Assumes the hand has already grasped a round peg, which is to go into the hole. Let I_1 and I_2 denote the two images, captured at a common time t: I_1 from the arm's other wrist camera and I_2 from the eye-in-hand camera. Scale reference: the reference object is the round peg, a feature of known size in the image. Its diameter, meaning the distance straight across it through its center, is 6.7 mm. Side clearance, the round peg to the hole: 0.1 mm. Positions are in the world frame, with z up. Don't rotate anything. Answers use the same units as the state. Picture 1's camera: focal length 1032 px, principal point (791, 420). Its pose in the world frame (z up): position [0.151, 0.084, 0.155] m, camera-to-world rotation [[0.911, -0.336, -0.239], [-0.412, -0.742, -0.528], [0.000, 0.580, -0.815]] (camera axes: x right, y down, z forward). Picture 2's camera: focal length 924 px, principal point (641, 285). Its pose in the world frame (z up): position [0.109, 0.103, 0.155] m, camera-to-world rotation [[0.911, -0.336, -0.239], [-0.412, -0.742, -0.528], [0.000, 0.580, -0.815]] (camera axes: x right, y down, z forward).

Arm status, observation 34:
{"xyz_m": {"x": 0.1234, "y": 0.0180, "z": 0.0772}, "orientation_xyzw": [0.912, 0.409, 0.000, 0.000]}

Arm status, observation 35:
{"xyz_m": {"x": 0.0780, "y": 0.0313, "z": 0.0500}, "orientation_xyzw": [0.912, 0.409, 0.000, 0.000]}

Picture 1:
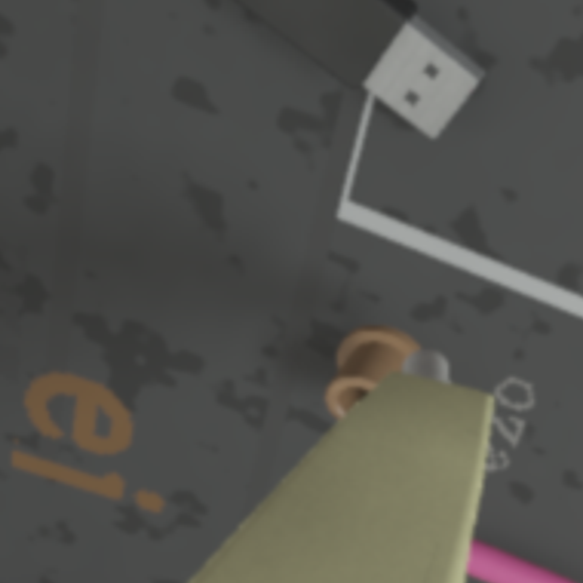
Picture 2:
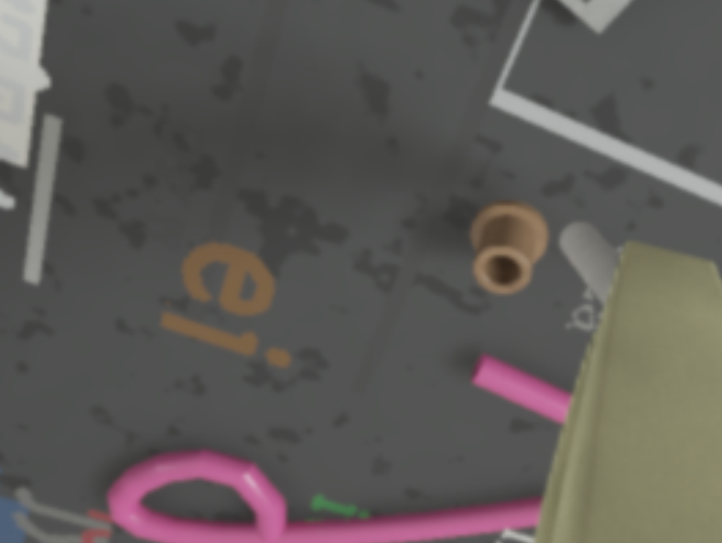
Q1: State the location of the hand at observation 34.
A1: {"x": 0.1234, "y": 0.0180, "z": 0.0772}
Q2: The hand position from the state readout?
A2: {"x": 0.0780, "y": 0.0313, "z": 0.0500}
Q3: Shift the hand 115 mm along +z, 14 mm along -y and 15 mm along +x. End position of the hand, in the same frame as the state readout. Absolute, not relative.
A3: {"x": 0.0930, "y": 0.0173, "z": 0.1650}
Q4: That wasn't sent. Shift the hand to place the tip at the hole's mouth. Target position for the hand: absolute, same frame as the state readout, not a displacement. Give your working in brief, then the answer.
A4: Now at {"x": 0.0780, "y": 0.0313, "z": 0.0500}
Move by {"x": -0.0178, "y": -0.0034, "z": -0.0050}
x: 0.0780 - 0.0178 = 0.0602
y: 0.0313 - 0.0034 = 0.0279
z: 0.0500 - 0.0050 = 0.0450
=> {"x": 0.0602, "y": 0.0279, "z": 0.0450}
